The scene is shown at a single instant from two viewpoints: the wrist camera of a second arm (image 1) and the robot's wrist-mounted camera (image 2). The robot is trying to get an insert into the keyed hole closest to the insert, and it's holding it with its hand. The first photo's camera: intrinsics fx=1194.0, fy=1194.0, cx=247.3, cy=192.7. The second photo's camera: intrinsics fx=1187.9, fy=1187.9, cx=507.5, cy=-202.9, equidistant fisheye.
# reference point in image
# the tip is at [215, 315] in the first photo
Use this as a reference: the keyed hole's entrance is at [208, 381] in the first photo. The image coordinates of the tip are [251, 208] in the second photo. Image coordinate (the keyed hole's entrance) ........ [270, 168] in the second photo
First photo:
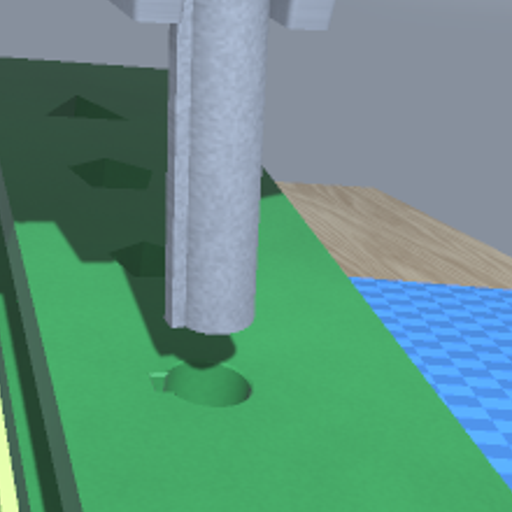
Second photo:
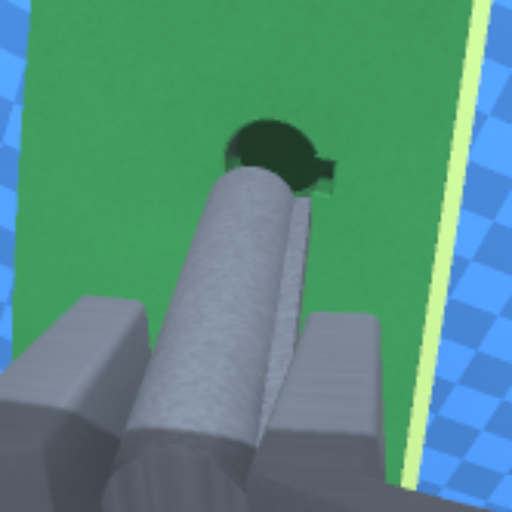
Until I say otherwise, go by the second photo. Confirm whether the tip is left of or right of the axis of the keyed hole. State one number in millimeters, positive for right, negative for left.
-0.5
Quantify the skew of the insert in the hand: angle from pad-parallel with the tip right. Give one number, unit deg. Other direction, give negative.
-7
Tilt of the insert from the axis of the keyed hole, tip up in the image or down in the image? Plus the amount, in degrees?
up, 1 deg
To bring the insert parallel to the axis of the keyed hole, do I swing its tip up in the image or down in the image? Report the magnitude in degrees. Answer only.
down, 1 deg
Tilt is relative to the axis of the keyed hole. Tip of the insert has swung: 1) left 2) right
1
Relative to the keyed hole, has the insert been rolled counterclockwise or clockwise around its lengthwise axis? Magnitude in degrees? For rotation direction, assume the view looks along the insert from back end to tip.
counterclockwise, 9 deg
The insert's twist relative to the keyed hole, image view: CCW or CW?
CCW
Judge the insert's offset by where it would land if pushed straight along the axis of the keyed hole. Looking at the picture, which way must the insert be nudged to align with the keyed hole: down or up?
Up
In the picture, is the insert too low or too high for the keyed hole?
It's too low in the picture.
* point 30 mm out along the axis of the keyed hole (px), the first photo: [242, 173]
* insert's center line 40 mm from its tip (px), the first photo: [226, 20]
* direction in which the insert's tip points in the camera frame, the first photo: [-0.04, 0.92, 0.39]
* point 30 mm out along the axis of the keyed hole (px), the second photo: [211, 260]
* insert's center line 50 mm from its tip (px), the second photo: [195, 438]
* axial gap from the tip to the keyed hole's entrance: 8.9 mm
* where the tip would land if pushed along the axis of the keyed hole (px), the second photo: [267, 184]
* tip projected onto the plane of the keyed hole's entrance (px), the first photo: [206, 373]
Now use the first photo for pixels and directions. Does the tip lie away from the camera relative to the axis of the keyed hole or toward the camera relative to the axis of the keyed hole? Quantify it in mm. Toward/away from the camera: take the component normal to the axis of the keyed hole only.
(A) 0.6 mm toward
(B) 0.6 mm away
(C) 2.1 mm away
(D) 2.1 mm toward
C
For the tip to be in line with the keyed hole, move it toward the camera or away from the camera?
toward
